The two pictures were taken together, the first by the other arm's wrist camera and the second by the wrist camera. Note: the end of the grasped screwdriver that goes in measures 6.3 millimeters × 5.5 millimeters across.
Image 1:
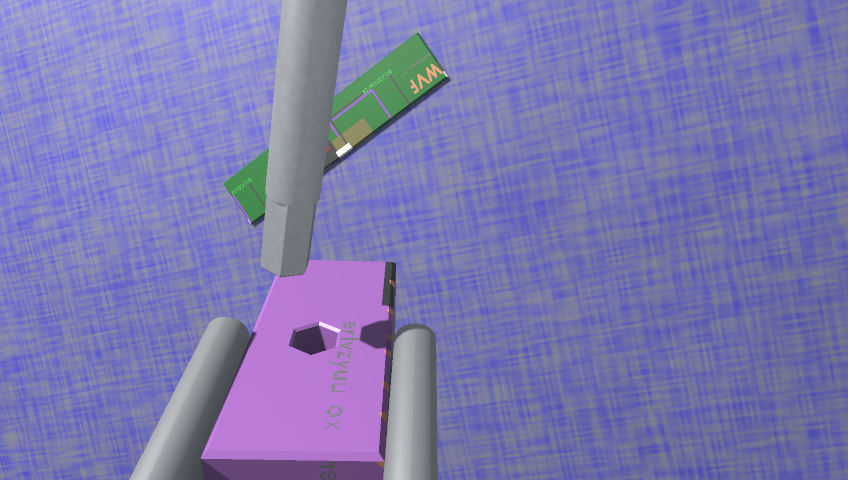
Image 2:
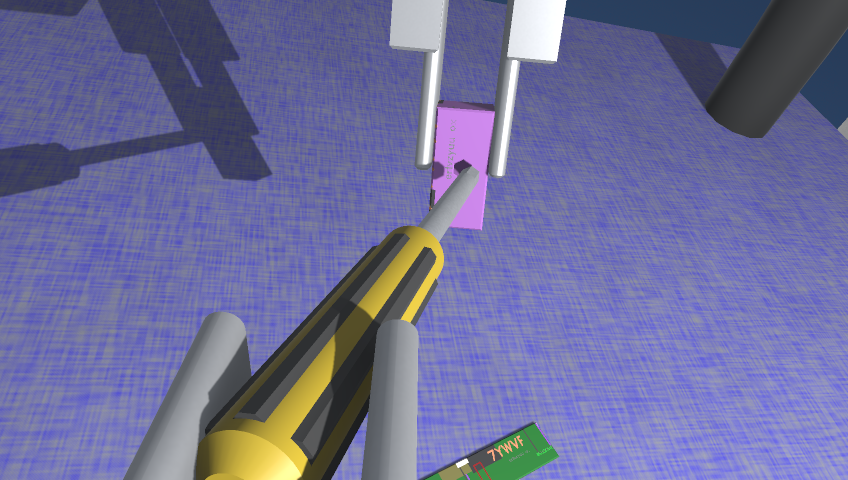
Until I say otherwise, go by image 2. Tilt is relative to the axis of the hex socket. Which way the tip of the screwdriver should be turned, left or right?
It should be turned to the left.
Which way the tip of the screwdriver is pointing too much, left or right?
It points too much to the right.
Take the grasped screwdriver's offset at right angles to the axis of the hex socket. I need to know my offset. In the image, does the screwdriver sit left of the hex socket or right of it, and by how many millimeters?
Right of it, 3.0 mm
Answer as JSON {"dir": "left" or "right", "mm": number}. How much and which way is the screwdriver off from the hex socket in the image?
{"dir": "right", "mm": 3.0}
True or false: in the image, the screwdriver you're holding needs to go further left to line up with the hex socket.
True
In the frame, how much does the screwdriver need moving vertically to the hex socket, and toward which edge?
1.5 mm, toward the bottom edge
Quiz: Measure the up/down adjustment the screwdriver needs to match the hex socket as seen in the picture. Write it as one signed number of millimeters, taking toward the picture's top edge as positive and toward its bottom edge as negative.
-1.5 mm
